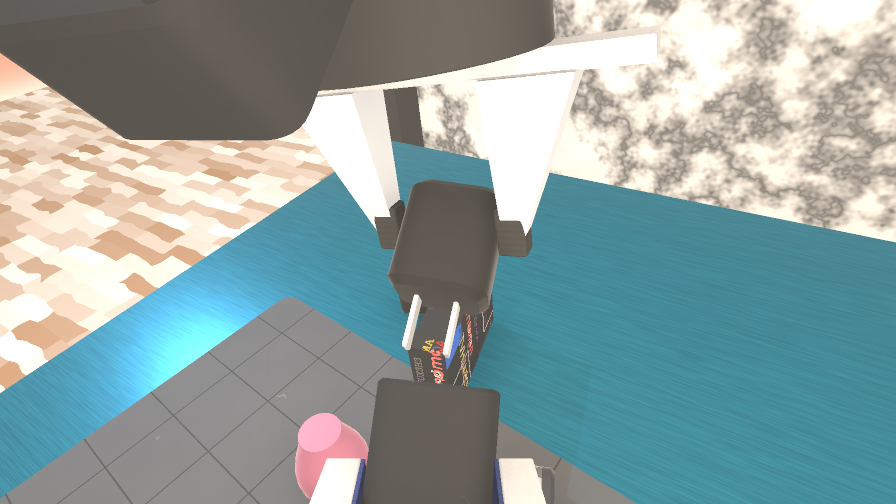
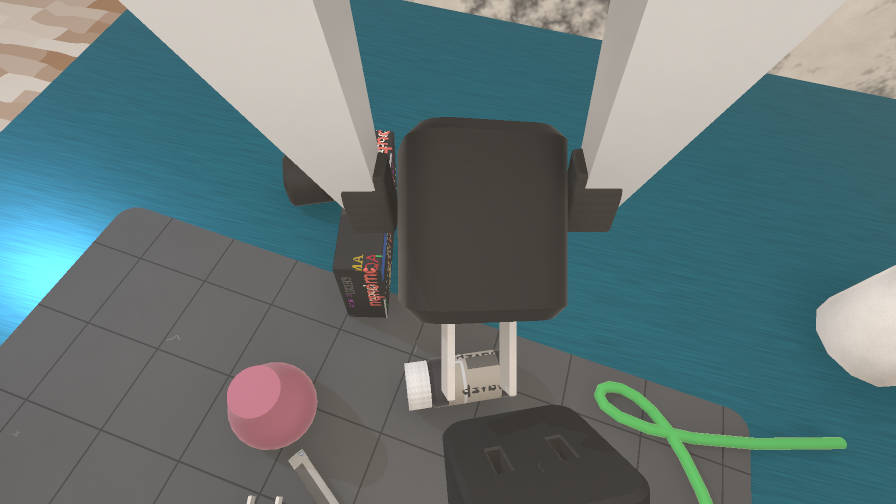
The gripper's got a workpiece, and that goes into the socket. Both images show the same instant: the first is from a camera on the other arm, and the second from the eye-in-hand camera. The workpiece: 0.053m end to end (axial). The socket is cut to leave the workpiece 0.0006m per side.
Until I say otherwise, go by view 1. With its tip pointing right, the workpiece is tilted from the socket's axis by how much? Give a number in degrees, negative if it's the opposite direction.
-6
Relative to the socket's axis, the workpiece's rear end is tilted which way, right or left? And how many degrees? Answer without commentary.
Right, 6°
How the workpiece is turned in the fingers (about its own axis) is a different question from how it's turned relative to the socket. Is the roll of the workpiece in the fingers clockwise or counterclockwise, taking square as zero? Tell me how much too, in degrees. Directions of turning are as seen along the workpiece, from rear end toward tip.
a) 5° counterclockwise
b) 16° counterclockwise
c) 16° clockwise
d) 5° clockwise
b
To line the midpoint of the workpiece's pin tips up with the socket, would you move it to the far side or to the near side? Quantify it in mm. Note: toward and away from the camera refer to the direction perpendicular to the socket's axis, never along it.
Near side, 10 mm
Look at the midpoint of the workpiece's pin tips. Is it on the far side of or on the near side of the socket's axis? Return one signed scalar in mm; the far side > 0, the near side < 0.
10
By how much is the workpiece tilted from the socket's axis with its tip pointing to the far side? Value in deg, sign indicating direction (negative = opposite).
-4
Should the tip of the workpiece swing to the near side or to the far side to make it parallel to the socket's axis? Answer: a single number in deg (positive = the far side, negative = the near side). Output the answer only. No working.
4
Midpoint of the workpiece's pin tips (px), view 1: [425, 352]
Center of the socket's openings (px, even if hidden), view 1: [441, 384]
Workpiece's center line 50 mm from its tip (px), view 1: [459, 207]
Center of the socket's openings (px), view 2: [530, 452]
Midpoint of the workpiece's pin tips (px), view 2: [478, 394]
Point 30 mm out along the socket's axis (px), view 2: [520, 299]
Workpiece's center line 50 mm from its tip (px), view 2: [477, 150]
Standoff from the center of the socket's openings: 9 mm
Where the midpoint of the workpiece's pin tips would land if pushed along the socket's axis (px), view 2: [481, 435]
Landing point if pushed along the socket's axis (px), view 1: [422, 382]
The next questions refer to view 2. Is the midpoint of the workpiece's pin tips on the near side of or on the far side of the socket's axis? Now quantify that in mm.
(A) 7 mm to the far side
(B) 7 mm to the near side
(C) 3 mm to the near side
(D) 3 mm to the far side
A
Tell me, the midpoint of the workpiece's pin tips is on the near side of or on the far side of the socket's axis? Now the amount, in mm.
Far side, 7 mm
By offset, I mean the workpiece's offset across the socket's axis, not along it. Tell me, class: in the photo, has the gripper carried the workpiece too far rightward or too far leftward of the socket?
It has carried it too far leftward.
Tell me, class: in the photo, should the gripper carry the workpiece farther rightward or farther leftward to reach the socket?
It should carry it farther rightward.
